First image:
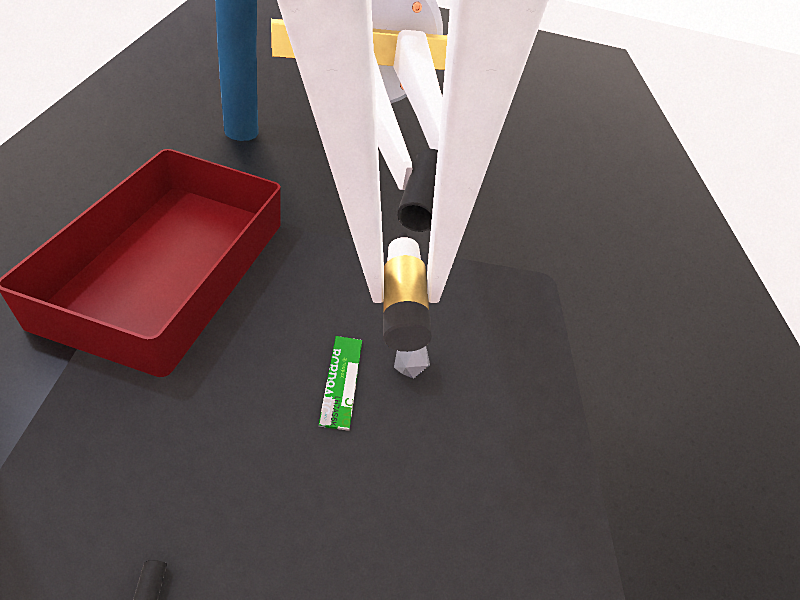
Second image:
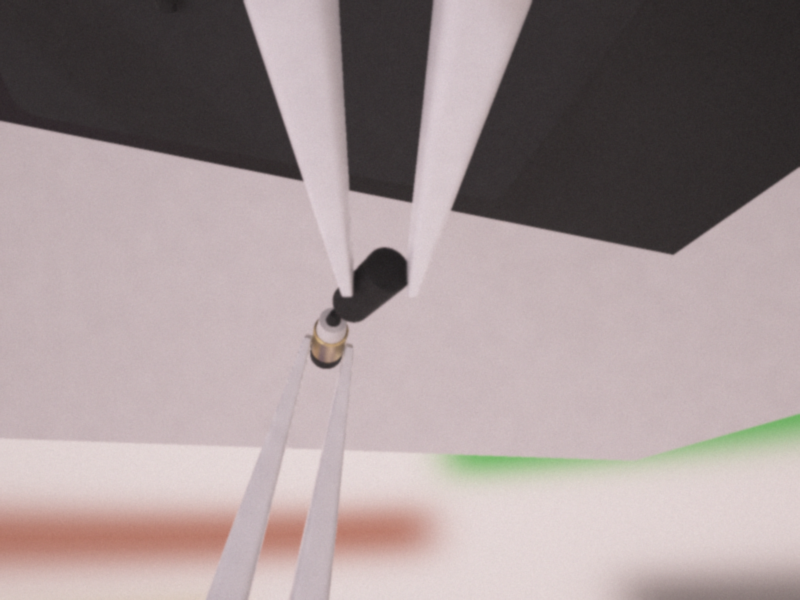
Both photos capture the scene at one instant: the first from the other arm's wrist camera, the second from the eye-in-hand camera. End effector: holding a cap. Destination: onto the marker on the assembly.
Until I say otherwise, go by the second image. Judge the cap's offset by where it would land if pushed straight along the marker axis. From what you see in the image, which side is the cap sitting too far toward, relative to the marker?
The right

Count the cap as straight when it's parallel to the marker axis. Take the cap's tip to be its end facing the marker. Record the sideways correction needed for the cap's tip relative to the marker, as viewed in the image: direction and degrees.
Right, 15°

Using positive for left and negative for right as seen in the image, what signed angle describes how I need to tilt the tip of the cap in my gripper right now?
-15°

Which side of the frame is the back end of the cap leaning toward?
Right

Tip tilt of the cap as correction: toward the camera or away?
As correction, the tip should be tilted 3° toward the camera.

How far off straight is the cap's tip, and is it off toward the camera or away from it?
3°, away from the camera

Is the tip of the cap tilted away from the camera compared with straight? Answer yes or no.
yes
